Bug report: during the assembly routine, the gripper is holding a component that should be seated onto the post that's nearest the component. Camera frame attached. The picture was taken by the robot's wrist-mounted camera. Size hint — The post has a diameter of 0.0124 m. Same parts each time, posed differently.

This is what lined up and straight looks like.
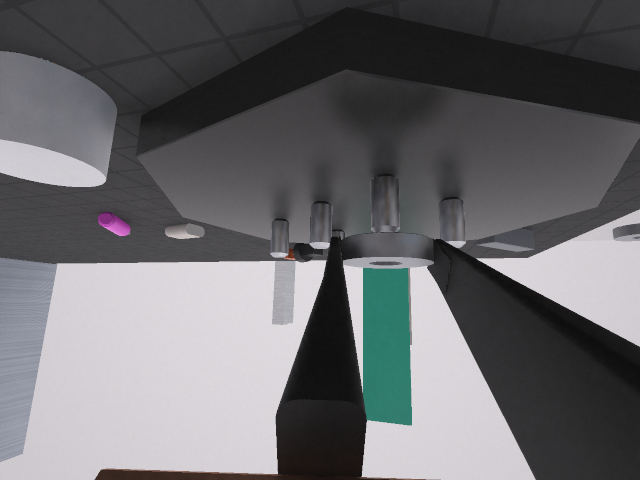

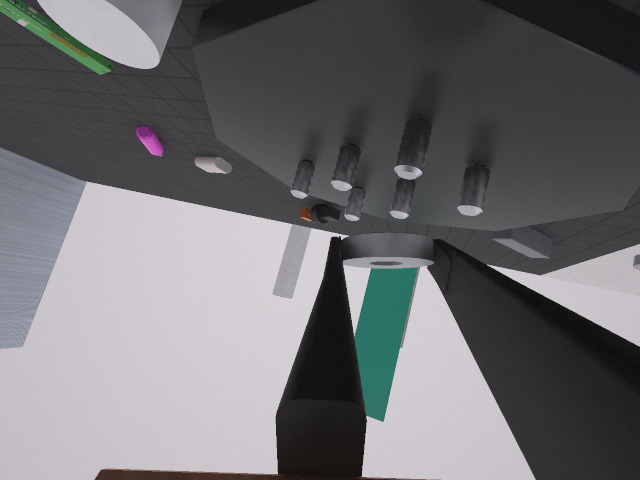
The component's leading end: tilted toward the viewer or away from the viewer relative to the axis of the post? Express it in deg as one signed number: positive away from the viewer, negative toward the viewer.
0.3
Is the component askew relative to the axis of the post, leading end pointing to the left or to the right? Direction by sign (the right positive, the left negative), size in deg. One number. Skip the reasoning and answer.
-13.7
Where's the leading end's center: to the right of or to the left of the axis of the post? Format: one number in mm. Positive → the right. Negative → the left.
-2
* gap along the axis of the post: 31 mm

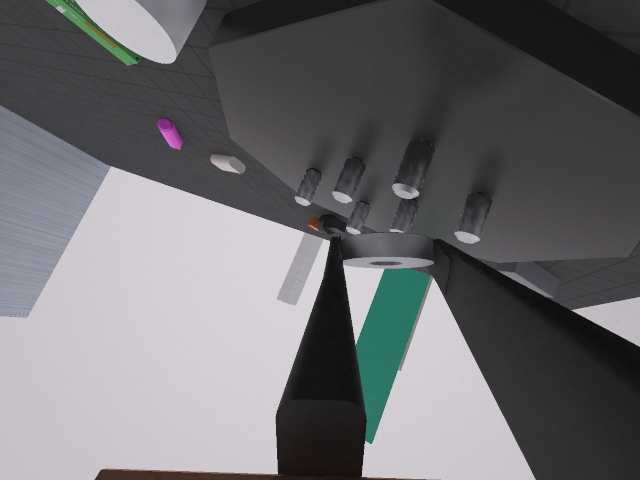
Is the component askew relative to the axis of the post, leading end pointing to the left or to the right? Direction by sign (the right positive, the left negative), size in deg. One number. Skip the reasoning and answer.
-20.8
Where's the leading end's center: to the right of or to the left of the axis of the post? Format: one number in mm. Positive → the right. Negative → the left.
0
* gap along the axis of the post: 23 mm

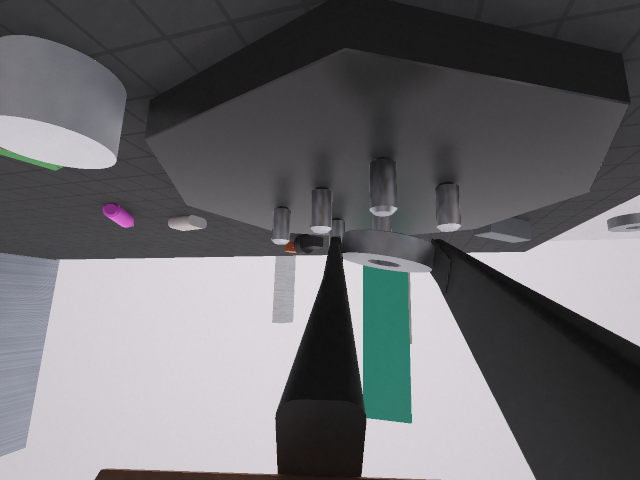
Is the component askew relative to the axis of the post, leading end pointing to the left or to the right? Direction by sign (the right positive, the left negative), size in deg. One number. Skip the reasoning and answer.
9.1
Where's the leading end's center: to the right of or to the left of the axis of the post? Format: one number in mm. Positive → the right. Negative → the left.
2
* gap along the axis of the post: 14 mm

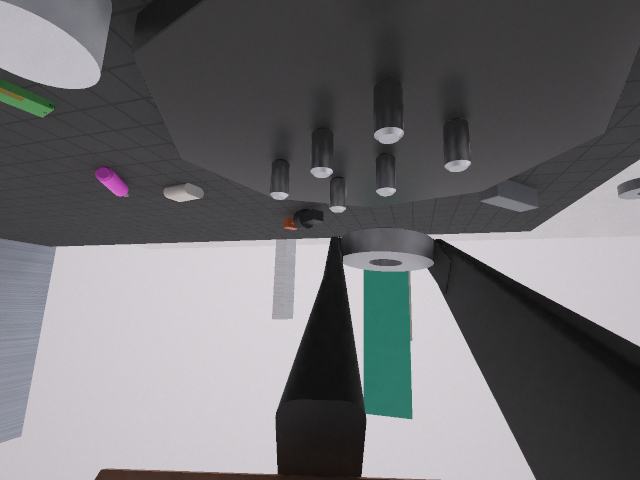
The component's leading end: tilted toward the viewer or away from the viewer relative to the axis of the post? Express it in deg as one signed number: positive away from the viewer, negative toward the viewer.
5.0
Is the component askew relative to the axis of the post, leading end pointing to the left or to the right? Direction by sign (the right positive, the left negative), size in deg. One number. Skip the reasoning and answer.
1.8
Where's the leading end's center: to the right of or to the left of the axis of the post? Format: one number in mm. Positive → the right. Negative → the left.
-2
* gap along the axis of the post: 41 mm

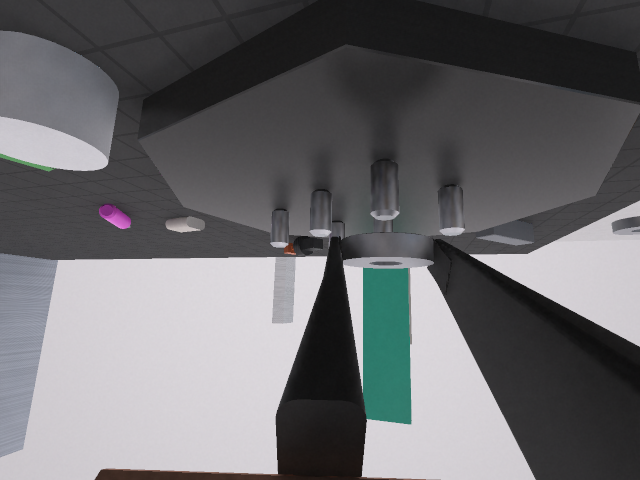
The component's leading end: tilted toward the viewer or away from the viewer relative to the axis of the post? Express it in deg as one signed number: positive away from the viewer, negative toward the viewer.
0.0
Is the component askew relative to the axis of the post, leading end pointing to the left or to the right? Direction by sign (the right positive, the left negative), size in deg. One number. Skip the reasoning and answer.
0.0
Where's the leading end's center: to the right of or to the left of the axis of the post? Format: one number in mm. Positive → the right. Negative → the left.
0
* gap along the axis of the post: 11 mm

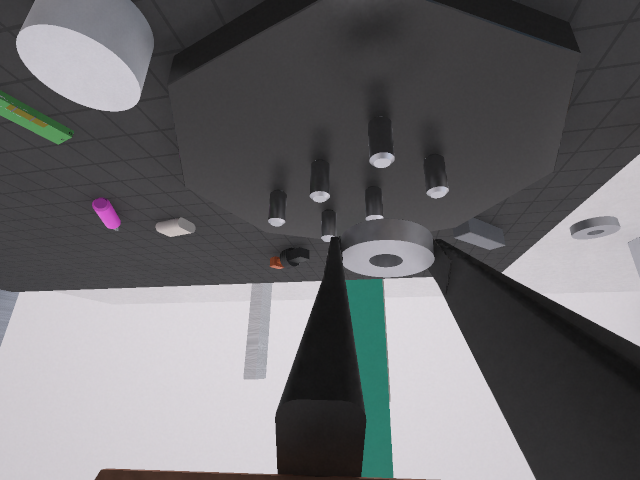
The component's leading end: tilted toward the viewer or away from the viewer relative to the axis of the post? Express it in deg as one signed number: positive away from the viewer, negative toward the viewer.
6.2
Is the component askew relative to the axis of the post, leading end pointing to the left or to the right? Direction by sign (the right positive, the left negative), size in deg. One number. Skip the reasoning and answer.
2.4
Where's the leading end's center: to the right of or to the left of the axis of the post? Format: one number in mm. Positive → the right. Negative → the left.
-1
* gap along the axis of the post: 44 mm

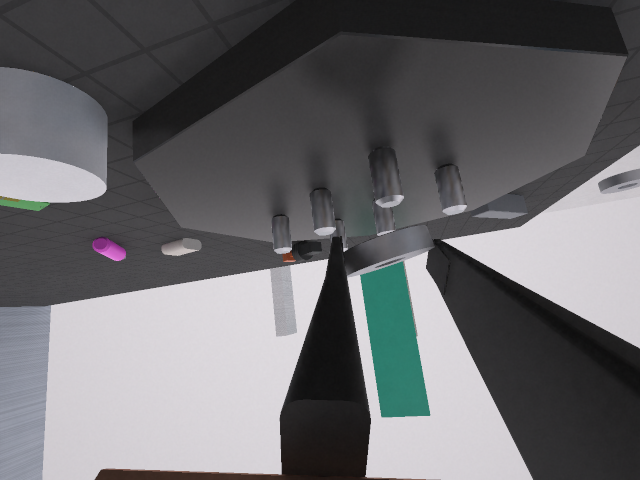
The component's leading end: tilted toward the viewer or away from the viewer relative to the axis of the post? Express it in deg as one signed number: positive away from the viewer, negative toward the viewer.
-2.7
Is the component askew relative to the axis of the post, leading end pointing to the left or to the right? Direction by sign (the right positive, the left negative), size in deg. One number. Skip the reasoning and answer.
-10.4
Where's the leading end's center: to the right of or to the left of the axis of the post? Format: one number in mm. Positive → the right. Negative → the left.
-6
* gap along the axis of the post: 16 mm
